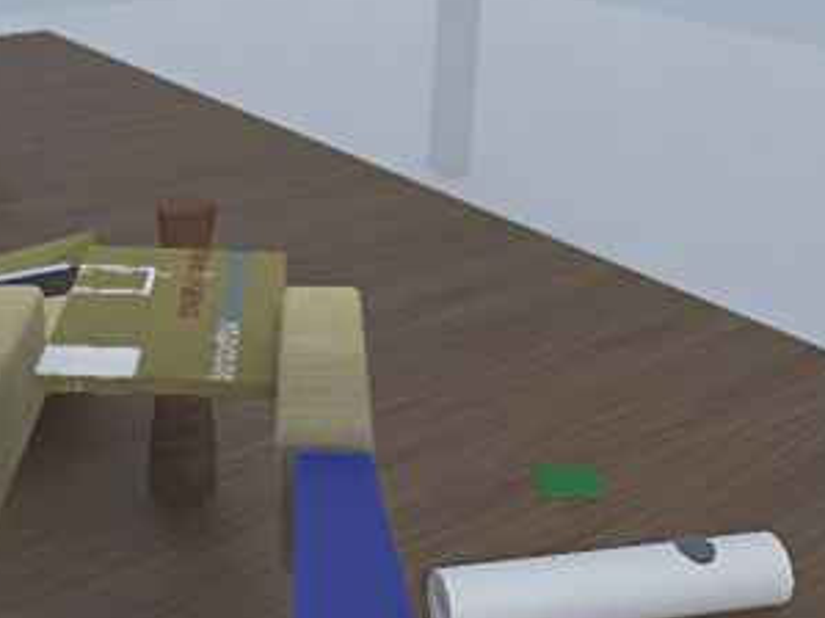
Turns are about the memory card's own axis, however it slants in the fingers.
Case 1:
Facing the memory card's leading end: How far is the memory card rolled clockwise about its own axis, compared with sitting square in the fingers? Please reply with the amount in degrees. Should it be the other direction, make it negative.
-2.0
